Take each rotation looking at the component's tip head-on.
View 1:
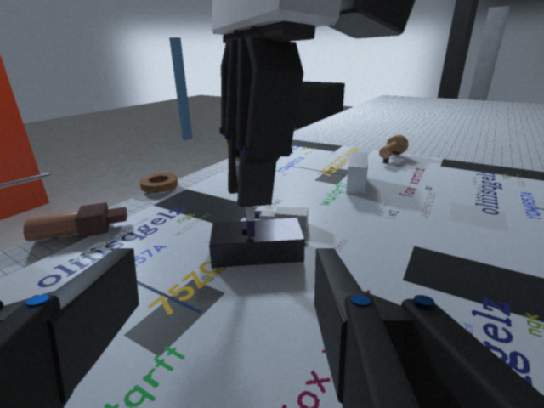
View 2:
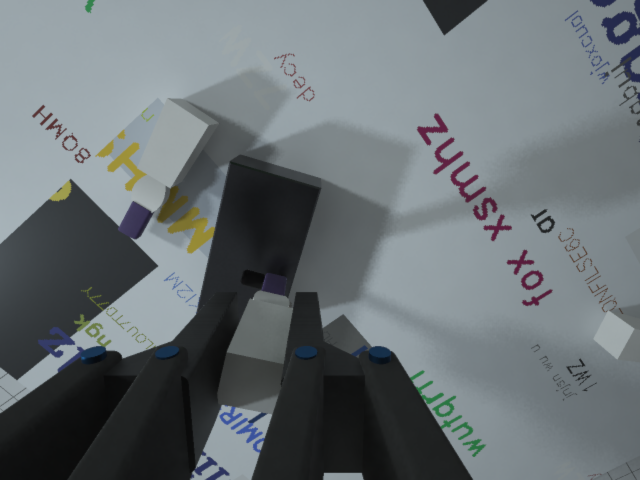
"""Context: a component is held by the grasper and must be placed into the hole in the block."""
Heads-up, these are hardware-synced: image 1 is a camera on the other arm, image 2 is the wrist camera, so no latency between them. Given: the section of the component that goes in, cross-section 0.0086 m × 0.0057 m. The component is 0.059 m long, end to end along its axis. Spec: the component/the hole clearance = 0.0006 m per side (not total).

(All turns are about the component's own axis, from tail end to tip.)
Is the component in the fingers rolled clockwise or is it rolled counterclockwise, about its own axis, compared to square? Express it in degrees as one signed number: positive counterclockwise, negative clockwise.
15
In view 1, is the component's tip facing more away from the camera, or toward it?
away
